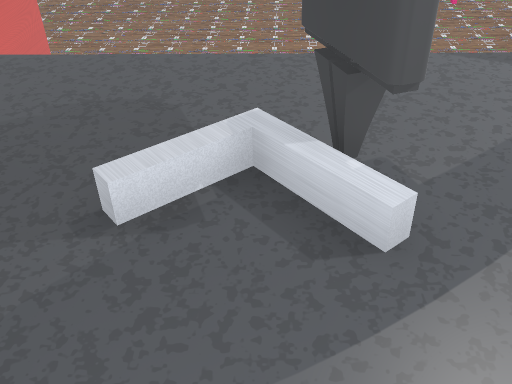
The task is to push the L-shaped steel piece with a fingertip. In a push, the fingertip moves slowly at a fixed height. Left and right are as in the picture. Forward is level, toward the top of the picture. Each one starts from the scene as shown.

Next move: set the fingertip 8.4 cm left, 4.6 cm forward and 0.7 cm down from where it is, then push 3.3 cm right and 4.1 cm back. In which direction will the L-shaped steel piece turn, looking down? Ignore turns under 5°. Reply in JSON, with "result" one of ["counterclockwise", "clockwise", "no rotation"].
{"result": "clockwise"}

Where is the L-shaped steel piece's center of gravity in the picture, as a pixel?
[255, 169]

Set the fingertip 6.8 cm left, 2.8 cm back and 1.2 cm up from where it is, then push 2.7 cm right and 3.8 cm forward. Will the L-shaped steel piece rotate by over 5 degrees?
No

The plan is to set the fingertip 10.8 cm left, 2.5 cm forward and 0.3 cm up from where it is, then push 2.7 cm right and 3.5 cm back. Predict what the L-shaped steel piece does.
It slides along with almost no turn.

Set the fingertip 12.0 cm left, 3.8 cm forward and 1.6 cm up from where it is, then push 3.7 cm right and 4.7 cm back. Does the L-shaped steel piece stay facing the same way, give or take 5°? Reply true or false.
true

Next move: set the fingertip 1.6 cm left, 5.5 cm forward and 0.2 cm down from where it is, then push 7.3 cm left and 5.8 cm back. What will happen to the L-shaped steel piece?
It slides, and turns counterclockwise by about 25° (seen from above).

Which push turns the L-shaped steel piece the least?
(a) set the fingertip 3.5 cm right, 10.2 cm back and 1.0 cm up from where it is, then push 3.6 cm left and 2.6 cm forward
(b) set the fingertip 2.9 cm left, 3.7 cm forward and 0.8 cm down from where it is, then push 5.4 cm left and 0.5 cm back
(a)

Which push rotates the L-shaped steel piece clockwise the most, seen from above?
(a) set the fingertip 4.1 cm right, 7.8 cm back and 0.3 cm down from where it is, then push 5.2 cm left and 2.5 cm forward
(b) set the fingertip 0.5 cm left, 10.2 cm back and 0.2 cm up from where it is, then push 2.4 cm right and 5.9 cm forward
(a)
